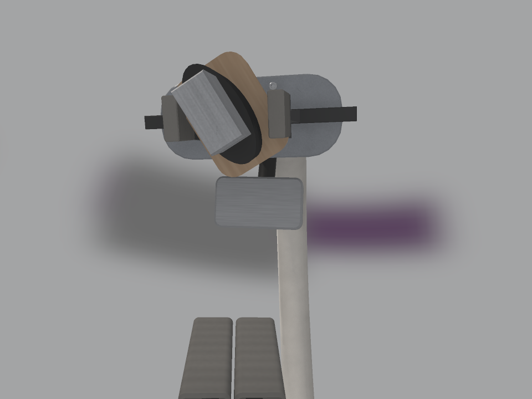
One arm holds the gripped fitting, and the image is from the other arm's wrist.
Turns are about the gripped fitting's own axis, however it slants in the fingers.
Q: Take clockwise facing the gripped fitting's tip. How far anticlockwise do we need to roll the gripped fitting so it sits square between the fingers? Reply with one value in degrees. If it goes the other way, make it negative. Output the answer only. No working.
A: -30
